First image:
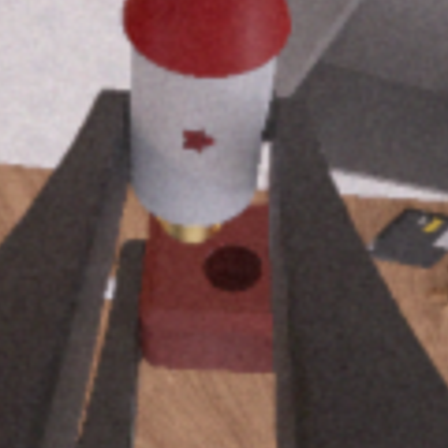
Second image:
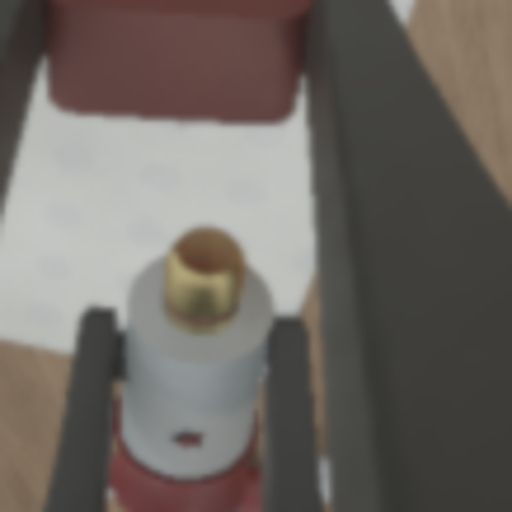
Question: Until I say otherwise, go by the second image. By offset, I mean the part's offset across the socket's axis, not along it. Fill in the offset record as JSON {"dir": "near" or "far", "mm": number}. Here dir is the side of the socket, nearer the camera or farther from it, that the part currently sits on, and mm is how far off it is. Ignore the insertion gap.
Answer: {"dir": "near", "mm": 7.1}

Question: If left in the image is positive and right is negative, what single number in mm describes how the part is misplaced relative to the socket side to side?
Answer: -6.8 mm

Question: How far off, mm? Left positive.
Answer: -6.8 mm
